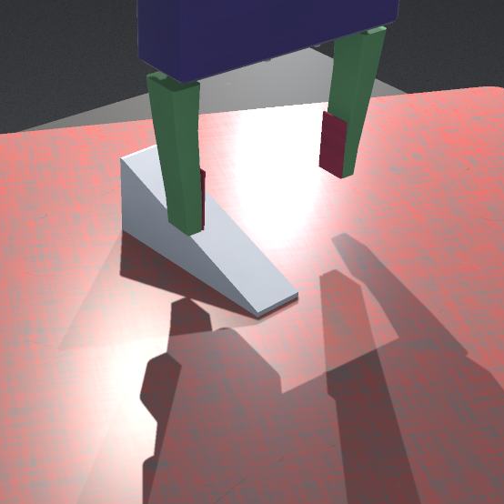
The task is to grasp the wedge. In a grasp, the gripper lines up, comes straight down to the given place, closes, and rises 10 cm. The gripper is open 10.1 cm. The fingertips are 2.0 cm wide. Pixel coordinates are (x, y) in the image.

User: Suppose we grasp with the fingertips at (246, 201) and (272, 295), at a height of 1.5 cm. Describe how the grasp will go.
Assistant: It slips out of the fingers as they lift.
